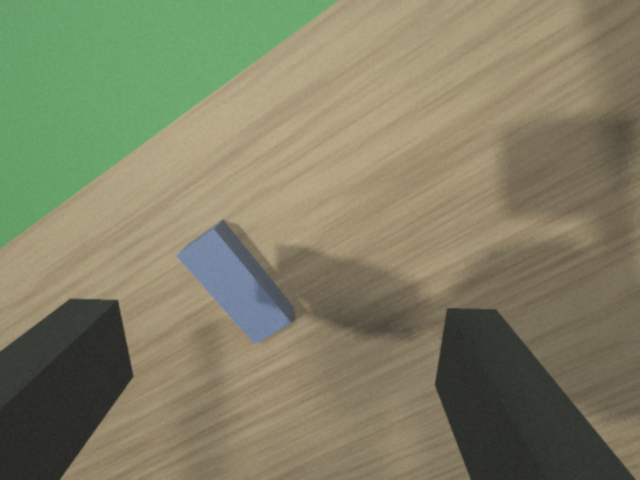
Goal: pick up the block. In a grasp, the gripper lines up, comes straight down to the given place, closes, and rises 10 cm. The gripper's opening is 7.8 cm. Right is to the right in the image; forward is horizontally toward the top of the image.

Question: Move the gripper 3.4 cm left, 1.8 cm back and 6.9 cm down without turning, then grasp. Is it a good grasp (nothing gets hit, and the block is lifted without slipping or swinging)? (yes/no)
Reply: yes

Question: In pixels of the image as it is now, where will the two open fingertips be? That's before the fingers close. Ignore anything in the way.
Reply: [138, 279] and [313, 283]

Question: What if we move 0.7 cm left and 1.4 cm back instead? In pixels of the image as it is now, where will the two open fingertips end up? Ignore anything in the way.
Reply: [111, 384] and [407, 392]

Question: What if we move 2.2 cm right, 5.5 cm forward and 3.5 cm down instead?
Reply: [229, 105] and [503, 110]
